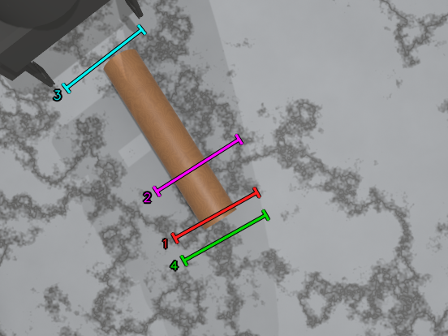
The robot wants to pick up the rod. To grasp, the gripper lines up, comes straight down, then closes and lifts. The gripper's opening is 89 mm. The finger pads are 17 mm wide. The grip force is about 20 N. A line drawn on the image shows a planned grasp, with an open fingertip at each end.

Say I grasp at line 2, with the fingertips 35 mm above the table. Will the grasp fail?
Yes.
